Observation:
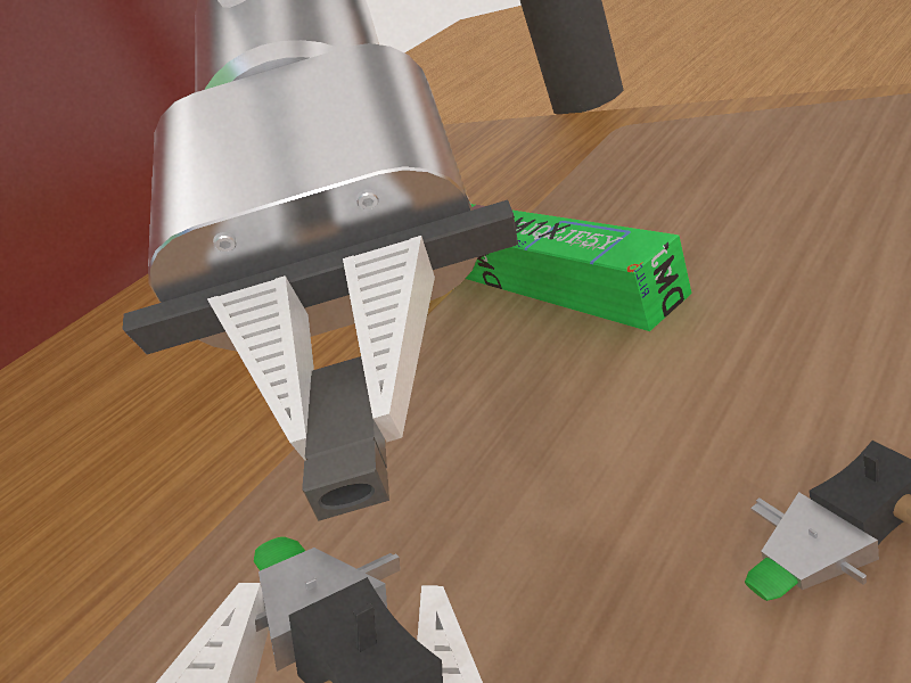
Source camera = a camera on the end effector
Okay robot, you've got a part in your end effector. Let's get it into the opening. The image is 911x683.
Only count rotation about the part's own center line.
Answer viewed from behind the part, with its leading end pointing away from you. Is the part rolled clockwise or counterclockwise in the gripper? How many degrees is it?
Counterclockwise, 2 degrees
